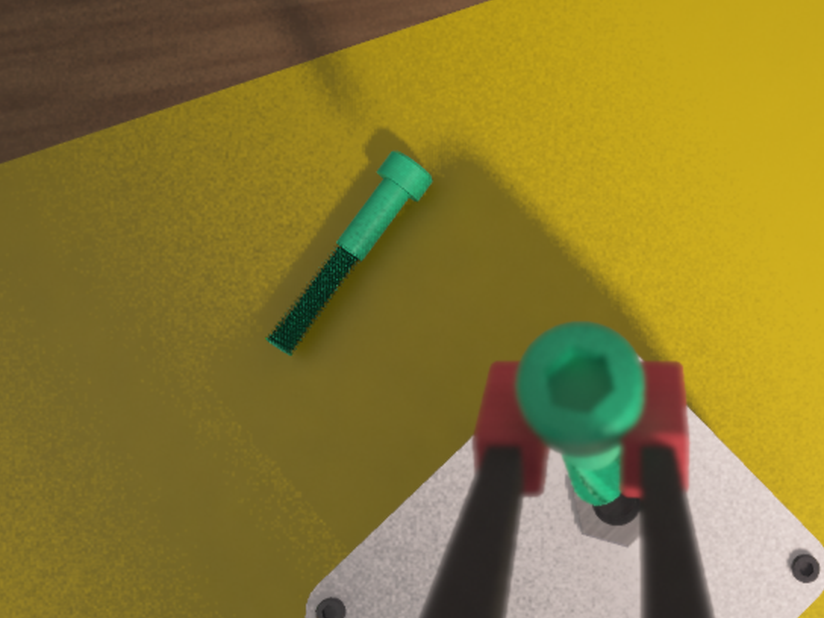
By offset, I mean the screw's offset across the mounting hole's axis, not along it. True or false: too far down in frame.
False

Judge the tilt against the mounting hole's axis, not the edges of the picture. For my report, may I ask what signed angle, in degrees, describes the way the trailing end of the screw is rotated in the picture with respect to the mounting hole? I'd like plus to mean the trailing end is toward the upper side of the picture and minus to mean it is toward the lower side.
+10°

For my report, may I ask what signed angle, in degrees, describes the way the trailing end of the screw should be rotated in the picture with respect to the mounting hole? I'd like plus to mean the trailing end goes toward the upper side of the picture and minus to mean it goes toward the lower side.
-10°

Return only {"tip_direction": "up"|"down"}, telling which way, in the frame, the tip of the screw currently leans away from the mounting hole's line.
{"tip_direction": "down"}

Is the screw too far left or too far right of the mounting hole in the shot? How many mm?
Left, 3.2 mm

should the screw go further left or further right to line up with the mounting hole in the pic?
further right
